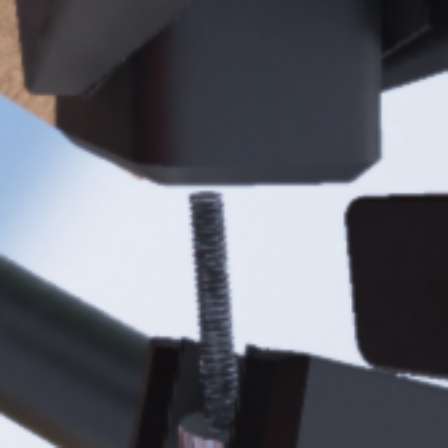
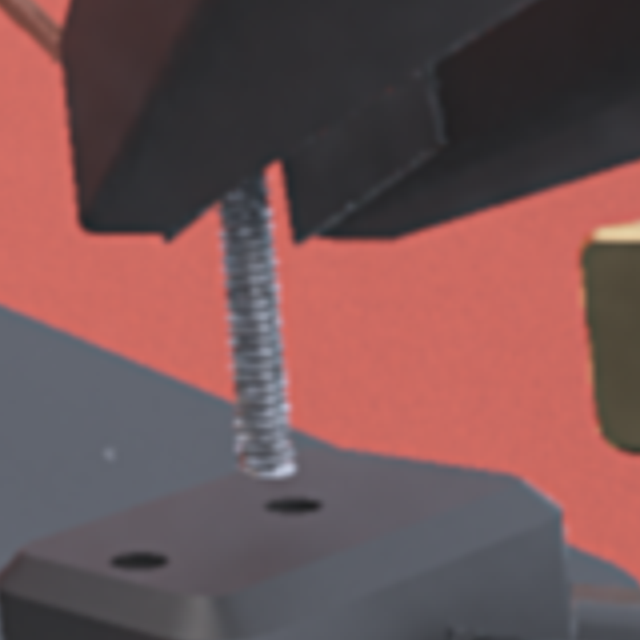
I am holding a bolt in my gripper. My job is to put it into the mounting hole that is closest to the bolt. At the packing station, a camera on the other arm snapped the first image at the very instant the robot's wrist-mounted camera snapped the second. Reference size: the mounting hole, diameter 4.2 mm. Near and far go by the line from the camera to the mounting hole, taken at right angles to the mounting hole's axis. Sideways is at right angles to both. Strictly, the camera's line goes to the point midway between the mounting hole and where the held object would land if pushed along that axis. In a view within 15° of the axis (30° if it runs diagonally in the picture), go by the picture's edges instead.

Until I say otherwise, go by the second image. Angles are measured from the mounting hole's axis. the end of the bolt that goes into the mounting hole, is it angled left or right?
left
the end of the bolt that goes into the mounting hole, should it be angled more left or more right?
right
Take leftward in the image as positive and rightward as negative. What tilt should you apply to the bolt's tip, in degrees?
-2°
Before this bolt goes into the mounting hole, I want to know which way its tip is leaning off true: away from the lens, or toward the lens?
Away from the lens
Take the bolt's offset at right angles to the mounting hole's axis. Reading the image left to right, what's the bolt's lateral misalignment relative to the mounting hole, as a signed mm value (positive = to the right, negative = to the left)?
-1.6 mm
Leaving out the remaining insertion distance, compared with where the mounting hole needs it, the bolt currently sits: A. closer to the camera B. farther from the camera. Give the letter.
A
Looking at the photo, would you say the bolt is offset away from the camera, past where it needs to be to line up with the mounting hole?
No
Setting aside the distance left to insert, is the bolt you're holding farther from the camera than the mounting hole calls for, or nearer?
Nearer
